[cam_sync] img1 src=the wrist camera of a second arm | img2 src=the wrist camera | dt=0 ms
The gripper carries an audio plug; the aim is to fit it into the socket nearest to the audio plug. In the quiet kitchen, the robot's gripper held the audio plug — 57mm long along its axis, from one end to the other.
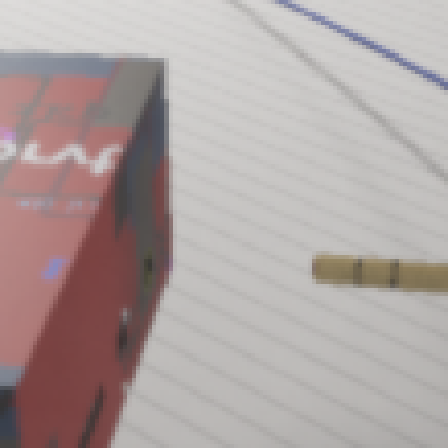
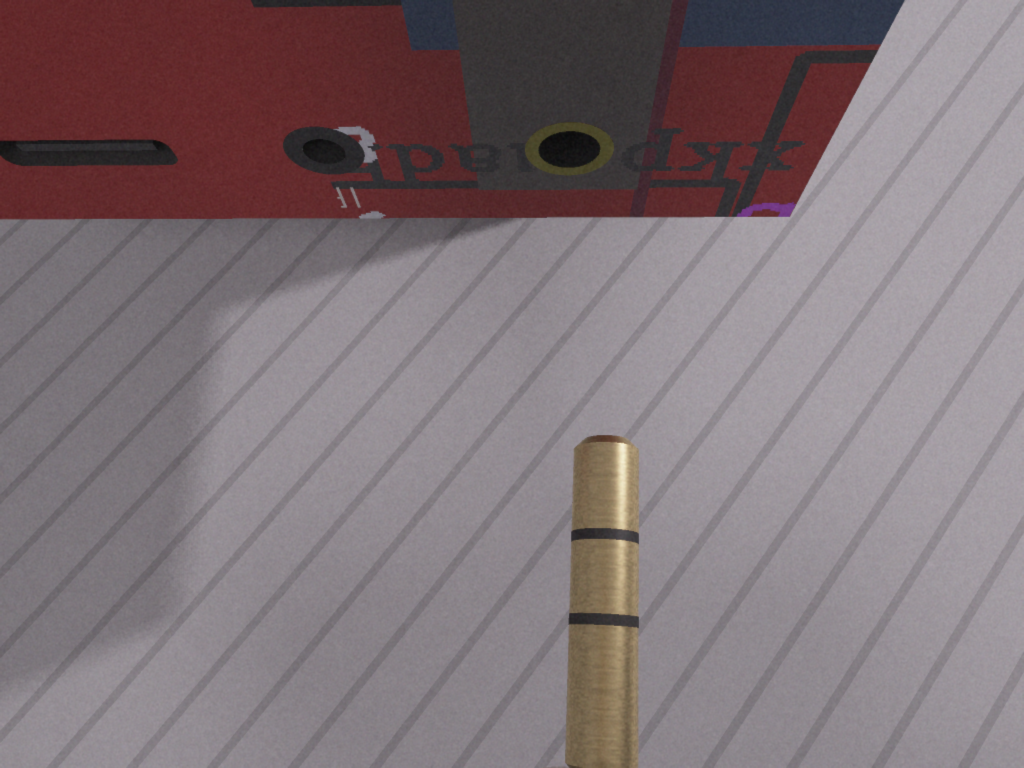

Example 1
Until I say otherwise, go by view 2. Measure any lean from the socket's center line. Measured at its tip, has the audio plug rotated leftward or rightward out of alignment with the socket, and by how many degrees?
Rightward, 2°
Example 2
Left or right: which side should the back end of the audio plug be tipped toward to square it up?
Right
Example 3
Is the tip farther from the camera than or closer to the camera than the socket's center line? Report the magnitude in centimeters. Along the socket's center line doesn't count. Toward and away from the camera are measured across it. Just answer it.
0.06 cm closer
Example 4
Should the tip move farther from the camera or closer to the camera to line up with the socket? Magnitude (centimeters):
0.06 cm farther
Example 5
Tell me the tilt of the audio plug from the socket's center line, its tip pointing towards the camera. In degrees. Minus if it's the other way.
1
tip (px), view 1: (313, 267)
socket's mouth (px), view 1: (148, 270)
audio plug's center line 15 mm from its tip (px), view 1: (385, 273)
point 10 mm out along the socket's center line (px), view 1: (195, 272)
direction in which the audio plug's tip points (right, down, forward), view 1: [-0.99, -0.09, 0.13]
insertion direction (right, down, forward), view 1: [-0.99, -0.06, 0.11]
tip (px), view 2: (606, 440)
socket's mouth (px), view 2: (569, 149)
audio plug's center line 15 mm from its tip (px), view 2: (604, 598)
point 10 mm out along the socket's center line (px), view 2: (569, 228)
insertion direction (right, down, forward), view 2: [0.02, -0.94, 0.33]
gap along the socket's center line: 3.41 cm
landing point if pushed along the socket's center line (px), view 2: (601, 145)
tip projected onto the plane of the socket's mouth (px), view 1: (151, 258)
